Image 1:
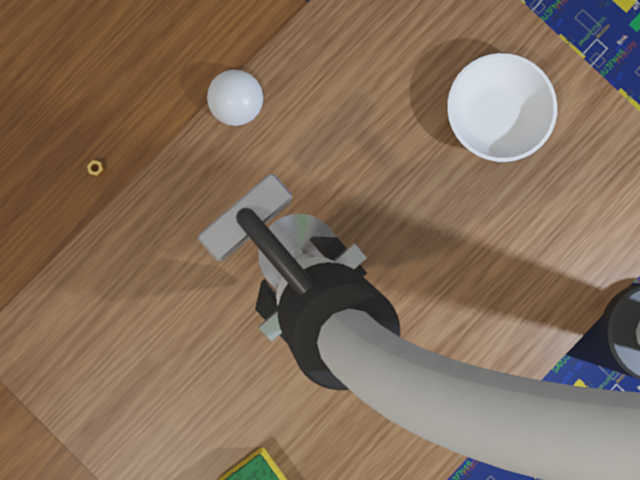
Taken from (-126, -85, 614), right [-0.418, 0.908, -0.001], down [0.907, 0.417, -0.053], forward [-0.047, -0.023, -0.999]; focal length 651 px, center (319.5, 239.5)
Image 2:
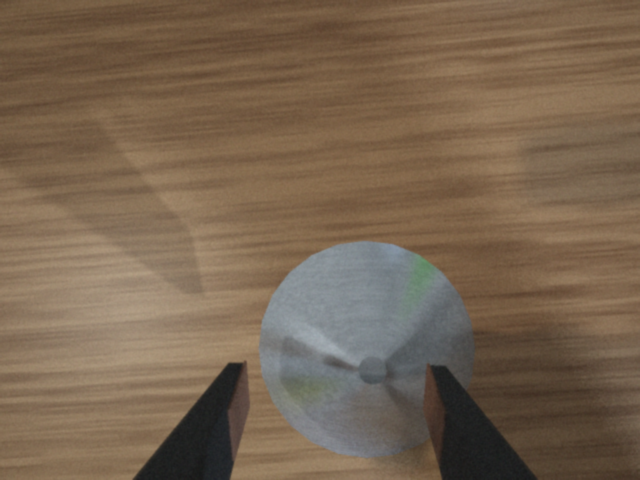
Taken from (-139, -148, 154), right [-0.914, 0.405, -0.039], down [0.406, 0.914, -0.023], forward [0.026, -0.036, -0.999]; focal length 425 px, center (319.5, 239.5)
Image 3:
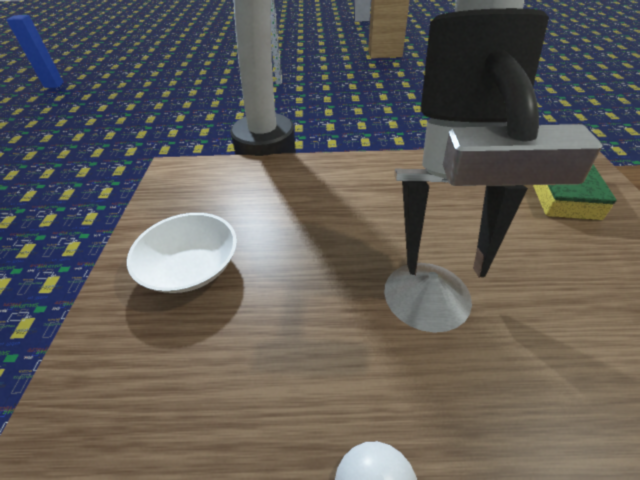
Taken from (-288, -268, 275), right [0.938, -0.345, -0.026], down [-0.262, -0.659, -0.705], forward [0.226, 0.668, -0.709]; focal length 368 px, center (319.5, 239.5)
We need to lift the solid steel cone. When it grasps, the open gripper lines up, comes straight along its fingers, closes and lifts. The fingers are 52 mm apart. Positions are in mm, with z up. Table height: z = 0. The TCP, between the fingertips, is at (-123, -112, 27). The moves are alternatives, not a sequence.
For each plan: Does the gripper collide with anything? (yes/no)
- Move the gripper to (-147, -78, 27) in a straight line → no
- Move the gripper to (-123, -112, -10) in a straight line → yes
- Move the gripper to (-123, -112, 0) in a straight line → yes
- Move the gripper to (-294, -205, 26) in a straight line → no
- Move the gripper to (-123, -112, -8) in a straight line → yes
